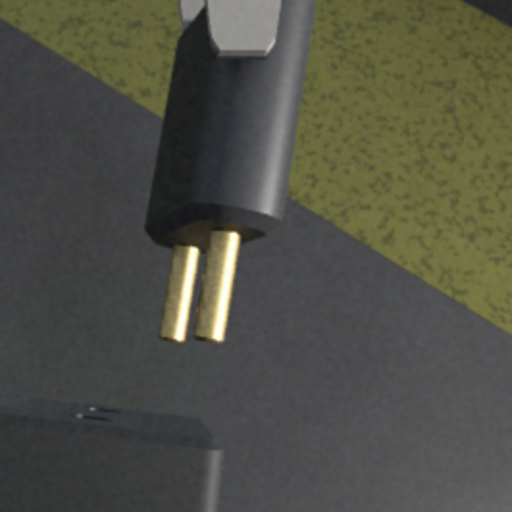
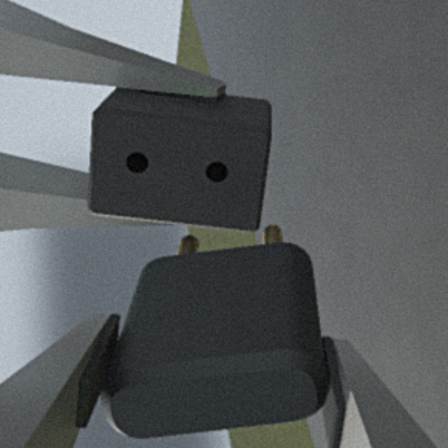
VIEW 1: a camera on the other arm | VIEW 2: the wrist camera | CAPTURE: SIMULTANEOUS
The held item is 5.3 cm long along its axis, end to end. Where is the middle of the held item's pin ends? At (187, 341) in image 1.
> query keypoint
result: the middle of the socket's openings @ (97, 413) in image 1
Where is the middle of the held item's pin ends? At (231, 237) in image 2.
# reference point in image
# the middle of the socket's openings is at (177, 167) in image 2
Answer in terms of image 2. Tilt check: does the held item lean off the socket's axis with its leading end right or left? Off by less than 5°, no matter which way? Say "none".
none
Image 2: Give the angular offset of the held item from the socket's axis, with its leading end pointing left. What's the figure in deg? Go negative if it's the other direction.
+1
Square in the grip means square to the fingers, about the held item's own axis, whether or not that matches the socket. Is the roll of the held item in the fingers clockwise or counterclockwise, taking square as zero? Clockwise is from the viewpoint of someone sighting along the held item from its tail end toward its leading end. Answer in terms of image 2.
Counterclockwise
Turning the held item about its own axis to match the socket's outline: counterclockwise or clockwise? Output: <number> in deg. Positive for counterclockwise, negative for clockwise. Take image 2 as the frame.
-15
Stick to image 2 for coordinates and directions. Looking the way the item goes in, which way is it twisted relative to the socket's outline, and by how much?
Counterclockwise, 15°
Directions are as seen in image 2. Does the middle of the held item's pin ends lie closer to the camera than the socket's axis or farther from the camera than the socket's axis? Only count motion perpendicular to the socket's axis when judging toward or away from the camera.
Farther
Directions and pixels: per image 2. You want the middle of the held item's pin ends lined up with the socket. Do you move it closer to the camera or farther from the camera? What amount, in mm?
9.1 mm closer
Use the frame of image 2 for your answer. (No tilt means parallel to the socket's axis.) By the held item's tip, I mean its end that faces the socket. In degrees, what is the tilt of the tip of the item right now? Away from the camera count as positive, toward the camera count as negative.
-3°
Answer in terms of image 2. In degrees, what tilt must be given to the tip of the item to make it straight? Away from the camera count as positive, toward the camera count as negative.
+3°
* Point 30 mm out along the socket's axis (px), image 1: (126, 190)
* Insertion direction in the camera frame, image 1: [-0.12, 0.98, -0.13]
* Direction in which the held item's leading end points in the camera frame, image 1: [-0.17, 0.98, -0.14]
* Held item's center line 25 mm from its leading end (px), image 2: (224, 299)
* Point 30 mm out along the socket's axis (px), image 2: (156, 219)
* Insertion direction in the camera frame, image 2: [-0.01, -0.30, 0.96]
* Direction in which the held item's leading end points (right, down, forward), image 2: [-0.02, -0.34, 0.94]
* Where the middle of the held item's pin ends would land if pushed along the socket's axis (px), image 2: (233, 216)
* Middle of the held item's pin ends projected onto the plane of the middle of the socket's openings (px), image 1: (178, 417)
